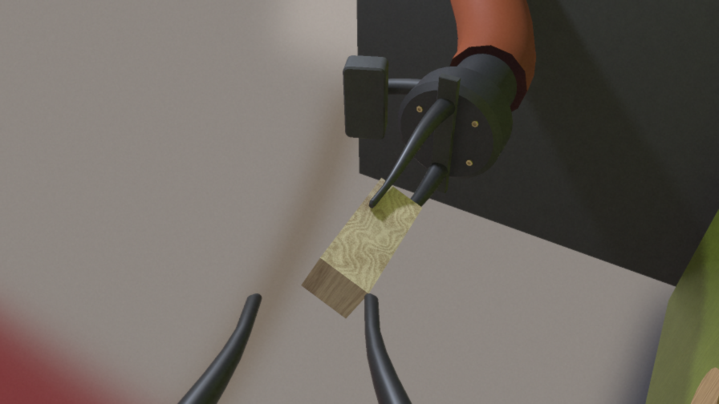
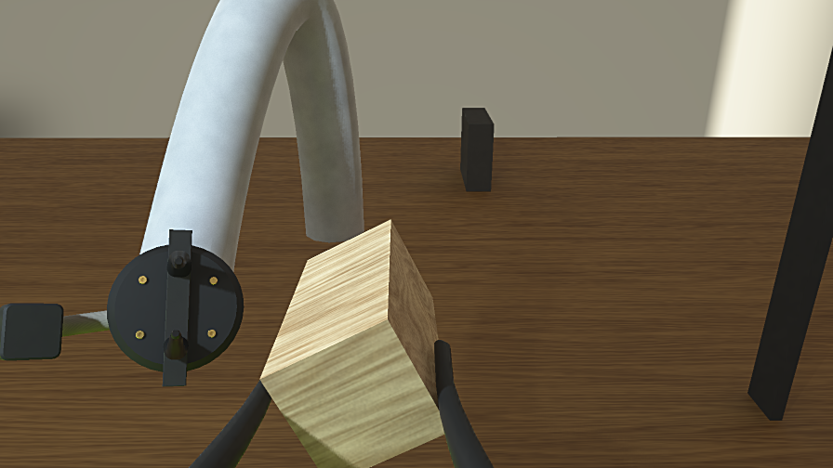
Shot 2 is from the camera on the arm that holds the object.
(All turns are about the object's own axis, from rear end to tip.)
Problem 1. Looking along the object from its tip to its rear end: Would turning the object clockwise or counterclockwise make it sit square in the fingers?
Counterclockwise
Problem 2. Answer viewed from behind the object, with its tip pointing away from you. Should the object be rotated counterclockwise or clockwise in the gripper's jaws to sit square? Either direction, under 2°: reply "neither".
Clockwise
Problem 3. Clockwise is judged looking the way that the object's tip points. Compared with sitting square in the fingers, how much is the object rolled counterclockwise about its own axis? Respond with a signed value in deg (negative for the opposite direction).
+26
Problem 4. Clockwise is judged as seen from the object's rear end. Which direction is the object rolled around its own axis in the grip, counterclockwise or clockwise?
Counterclockwise
